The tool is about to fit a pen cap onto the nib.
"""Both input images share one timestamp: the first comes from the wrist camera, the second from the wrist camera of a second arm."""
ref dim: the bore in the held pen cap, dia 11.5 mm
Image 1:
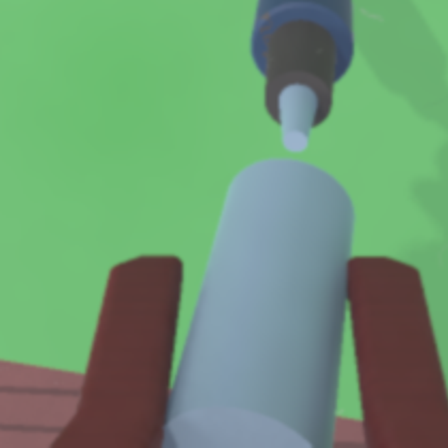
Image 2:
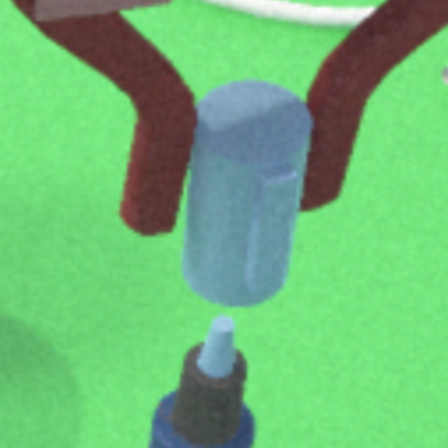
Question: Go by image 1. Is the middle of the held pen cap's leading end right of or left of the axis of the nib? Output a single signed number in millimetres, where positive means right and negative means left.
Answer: 0.0
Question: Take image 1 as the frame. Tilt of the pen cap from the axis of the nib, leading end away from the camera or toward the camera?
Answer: Toward
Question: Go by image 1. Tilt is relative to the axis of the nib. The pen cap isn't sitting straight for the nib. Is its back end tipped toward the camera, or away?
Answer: Away
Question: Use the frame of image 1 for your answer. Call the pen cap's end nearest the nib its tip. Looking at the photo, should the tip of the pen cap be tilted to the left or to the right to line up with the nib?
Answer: To the left.
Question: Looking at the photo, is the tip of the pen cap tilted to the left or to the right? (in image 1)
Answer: To the right.
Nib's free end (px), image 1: [295, 141]
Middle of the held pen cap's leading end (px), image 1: [290, 208]
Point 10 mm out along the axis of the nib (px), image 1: [291, 196]
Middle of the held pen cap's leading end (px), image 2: [234, 267]
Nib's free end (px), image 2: [223, 323]
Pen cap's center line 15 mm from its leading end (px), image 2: [243, 194]
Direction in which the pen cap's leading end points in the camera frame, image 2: [0.08, 0.59, 0.81]
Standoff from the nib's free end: 11.7 mm
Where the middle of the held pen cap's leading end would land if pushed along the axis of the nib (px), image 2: [223, 324]
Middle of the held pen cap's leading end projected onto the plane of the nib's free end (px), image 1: [295, 142]
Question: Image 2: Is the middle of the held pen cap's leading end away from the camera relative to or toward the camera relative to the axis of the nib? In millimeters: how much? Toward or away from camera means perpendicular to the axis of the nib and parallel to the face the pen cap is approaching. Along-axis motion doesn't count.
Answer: 0.2 mm toward
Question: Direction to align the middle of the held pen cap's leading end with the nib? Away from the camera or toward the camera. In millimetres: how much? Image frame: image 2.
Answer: 0.2 mm away
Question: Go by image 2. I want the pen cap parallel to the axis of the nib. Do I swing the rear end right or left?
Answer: Right
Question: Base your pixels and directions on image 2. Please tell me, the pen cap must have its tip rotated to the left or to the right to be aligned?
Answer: To the left.
